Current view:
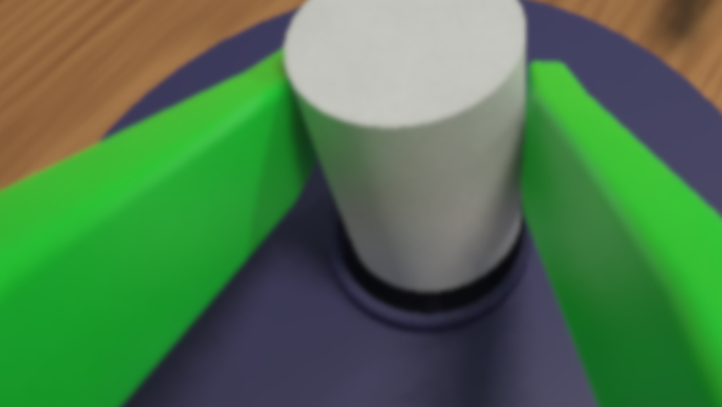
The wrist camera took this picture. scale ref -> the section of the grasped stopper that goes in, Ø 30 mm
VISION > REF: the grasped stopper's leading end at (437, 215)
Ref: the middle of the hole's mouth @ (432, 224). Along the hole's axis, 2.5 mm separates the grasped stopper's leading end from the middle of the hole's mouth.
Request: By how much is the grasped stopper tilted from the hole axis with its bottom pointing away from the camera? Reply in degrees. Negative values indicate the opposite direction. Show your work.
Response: If it were straight, the grasped stopper would be seen about 28° from end-on
It's seen about 35° from end-on
Its back end leans 35 - 28 = 7° away from the camera, so its bottom points towards the camera
=> -7

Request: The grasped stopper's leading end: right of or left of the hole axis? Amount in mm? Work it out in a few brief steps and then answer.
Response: Bottom at (437, 215), hole at (432, 224)
Gap along the axis ≈ 2.5 mm
Pushed straight in, it lands at (436, 222)
Its miss has a component of 4.5 px right
Scale that way ≈ 6.18 px/mm
Offset = 4.5 / 6.18 = 0.7 mm
=> Right, 0.7 mm

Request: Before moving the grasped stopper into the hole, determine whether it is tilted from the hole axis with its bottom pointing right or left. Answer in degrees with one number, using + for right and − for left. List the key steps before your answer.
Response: Bottom at (437, 215)
30 mm back along its center line: (416, 91)
If it were straight, that would be at (441, 112)
The difference has a component of 26.0 px left
At about 7.21 px/mm, that's 26.0 / 7.21 = 3.6 mm
Its back end leans asin(3.6 / 30) = 7° that way, so its bottom points right
=> 7

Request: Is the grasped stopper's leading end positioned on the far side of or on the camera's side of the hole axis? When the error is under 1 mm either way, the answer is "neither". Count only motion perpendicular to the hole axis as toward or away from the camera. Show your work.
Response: Bottom at (437, 215), hole at (432, 224)
Gap along the axis ≈ 2.5 mm
Pushed straight in, it lands at (436, 222)
Its miss has a component of 1.7 px away from the camera
Scale that way ≈ 5.59 px/mm
Offset = 1.7 / 5.59 = 0.3 mm
=> neither

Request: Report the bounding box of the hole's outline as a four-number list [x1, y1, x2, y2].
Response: [337, 144, 524, 314]

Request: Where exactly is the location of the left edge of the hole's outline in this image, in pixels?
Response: (337, 224)

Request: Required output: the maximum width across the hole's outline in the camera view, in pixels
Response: 188 px

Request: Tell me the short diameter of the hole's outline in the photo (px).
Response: 169 px

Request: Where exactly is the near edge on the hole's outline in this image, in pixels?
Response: (428, 314)

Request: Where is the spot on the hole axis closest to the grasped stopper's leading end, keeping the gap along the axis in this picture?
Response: (432, 216)

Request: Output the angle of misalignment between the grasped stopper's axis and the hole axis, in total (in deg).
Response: 10°
